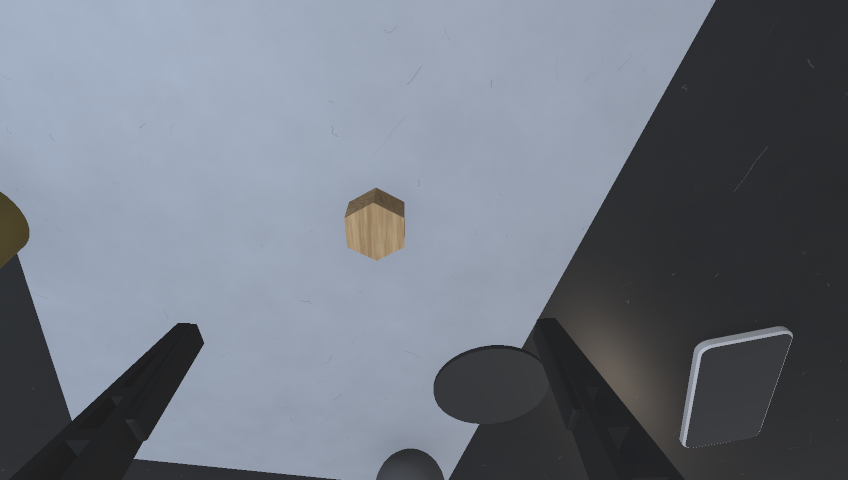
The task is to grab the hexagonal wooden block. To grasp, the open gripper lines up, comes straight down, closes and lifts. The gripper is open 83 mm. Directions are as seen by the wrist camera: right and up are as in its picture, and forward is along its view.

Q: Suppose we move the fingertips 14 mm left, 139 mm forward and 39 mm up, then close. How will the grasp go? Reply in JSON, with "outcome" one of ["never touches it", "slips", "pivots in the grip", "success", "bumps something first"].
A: {"outcome": "success"}

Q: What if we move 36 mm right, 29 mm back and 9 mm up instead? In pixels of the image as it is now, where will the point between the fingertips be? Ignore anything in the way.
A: (553, 315)

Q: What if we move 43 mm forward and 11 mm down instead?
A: (386, 332)

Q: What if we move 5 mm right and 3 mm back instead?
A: (389, 333)
